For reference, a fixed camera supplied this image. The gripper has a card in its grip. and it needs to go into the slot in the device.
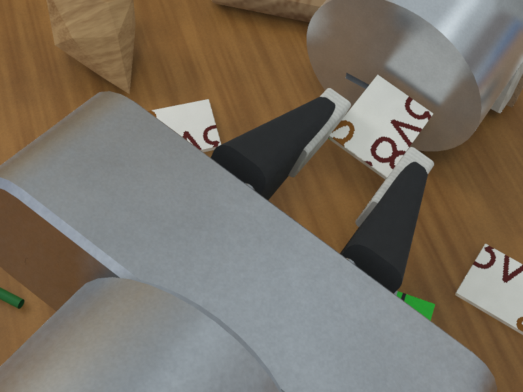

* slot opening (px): (374, 90)
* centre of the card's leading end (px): (404, 95)
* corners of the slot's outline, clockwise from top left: (346, 72), (405, 104), (403, 109), (345, 78)
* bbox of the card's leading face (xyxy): [376, 74, 433, 116]
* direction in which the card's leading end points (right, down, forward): [0.58, -0.71, 0.40]
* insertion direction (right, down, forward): [0.58, -0.71, 0.41]
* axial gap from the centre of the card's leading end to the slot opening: 2.5 mm
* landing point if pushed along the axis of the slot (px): (408, 90)
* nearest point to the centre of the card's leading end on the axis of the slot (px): (371, 95)
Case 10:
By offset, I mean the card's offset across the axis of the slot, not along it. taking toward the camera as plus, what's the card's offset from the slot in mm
+12.3 mm
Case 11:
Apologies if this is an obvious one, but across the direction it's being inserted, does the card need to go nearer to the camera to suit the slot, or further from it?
further
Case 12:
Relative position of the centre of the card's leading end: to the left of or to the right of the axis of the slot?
right
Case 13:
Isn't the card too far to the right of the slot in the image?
Yes
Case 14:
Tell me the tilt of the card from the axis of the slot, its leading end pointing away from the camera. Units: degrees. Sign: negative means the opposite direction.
-1
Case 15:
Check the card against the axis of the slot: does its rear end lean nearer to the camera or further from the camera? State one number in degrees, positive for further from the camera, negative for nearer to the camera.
+1
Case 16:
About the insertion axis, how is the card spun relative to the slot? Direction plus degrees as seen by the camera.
CW 11°
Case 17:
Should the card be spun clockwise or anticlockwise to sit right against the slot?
anticlockwise
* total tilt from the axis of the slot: 1 degree
